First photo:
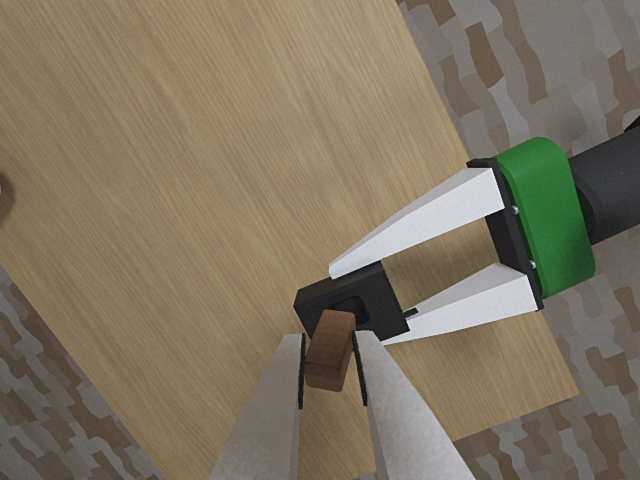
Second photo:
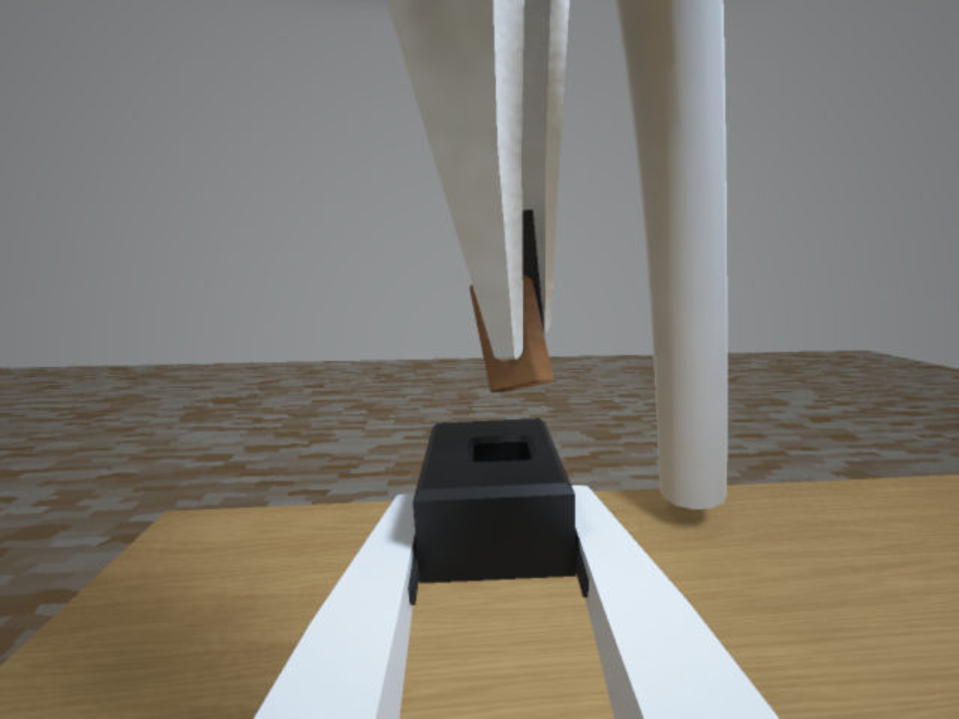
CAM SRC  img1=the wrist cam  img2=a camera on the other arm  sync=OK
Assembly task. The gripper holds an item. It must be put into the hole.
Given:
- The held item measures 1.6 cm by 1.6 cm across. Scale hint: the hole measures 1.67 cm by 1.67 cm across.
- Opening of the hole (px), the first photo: (349, 315)
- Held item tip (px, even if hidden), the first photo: (339, 322)
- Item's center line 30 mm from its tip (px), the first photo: (323, 373)
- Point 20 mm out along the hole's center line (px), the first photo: (351, 335)
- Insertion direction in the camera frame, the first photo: [0.06, -0.27, 0.96]
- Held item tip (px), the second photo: (523, 387)
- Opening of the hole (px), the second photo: (501, 447)
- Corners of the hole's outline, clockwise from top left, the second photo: (472, 438), (526, 436), (532, 457), (472, 460)
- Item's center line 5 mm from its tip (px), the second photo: (519, 370)
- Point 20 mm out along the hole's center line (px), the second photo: (498, 381)
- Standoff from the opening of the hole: 17 mm
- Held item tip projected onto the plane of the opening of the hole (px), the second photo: (524, 443)
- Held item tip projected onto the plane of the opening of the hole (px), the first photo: (339, 306)

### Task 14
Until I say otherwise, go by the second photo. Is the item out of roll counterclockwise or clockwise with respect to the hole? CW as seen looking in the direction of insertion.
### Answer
Clockwise

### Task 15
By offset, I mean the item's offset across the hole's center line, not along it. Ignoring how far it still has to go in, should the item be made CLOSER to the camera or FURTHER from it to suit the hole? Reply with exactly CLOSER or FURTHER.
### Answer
CLOSER

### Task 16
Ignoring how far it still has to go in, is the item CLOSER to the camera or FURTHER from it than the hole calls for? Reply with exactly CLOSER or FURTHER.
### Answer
FURTHER

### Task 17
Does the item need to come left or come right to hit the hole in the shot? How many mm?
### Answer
Left, 7 mm

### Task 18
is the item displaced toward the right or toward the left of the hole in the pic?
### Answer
toward the right

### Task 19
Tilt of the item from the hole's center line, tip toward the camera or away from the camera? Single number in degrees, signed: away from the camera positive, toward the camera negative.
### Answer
-18

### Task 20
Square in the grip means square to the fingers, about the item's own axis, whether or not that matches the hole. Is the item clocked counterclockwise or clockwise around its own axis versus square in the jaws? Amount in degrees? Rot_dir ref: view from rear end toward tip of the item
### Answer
Counterclockwise, 4°
